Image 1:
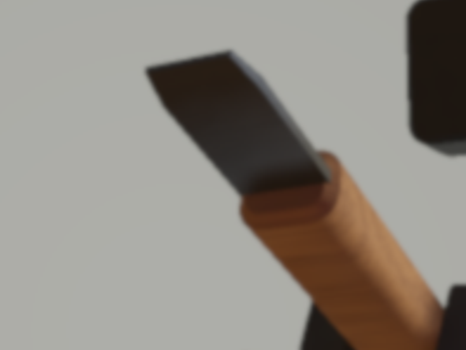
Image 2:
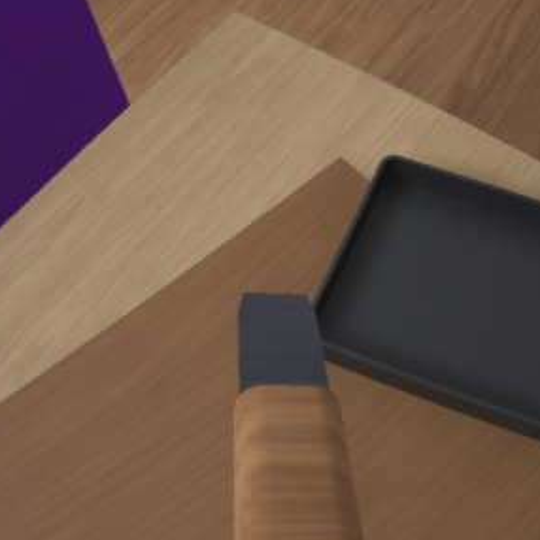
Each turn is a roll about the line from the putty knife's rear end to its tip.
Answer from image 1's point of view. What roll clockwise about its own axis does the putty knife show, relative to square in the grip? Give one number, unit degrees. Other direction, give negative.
-9.7

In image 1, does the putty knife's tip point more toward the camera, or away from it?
toward

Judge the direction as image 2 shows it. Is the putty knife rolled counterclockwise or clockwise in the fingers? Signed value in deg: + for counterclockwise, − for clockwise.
-9.7
